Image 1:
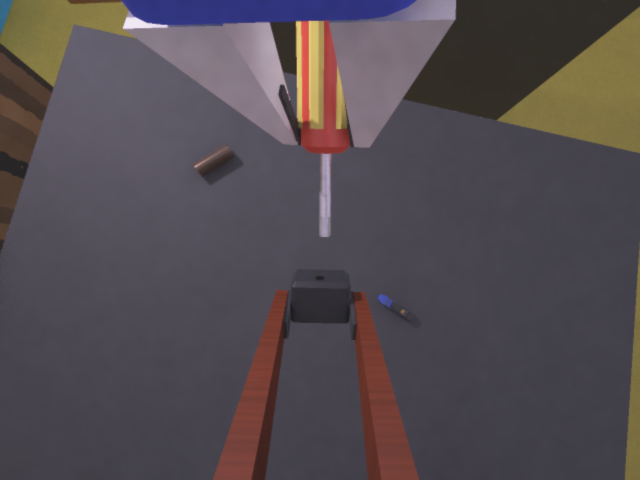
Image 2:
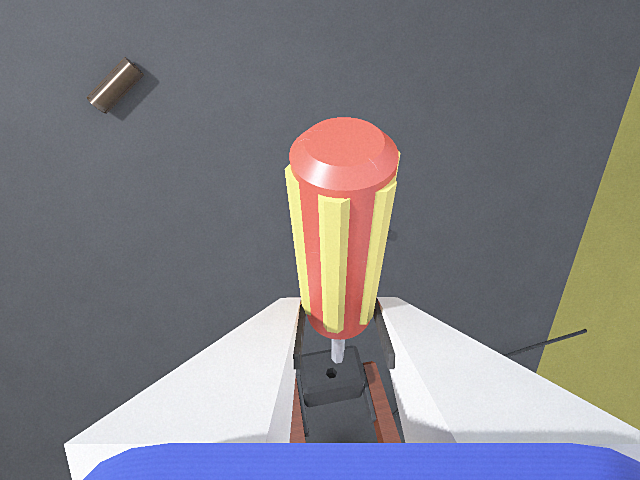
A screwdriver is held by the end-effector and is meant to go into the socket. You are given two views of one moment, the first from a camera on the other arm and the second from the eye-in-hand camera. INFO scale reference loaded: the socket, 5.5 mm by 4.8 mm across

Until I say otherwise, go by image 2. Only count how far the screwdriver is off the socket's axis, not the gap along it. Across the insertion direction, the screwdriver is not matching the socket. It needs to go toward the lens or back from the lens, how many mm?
Back from the lens, 3 mm.

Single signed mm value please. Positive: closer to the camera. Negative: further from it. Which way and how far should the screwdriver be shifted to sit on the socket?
-3

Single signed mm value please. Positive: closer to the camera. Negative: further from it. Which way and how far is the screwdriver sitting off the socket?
3

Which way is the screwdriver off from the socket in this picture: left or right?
right

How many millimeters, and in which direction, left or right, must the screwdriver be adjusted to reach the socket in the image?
3 mm, left

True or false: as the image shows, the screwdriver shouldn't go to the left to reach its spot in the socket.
False

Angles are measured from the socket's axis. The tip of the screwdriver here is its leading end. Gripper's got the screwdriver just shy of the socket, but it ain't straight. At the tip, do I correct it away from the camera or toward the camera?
Toward

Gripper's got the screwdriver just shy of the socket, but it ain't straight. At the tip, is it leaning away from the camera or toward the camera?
Away

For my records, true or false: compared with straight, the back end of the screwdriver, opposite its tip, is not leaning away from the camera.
True
